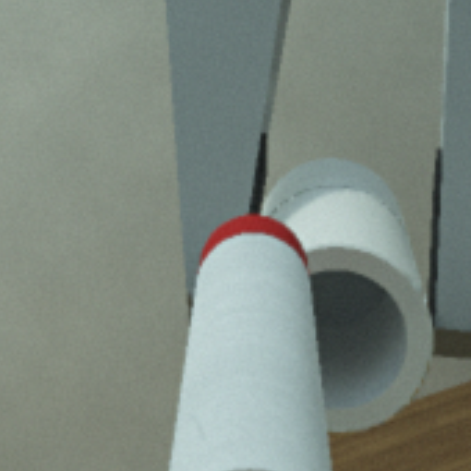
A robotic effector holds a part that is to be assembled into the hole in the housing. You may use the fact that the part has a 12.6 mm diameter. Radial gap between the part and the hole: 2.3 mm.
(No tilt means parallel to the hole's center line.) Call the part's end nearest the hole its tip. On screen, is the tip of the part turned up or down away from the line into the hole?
up
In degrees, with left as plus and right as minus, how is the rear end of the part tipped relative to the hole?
-2.3°
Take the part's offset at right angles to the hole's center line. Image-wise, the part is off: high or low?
High
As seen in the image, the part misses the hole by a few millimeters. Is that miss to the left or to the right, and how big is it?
To the left, 10 mm
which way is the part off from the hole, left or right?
left
